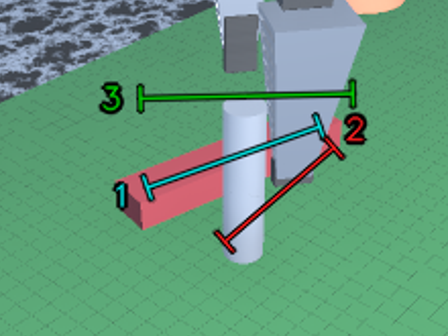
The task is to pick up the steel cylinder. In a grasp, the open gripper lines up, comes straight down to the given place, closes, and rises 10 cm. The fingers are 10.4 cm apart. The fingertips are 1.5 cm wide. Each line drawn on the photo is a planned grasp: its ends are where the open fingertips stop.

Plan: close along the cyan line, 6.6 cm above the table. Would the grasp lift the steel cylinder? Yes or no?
Yes
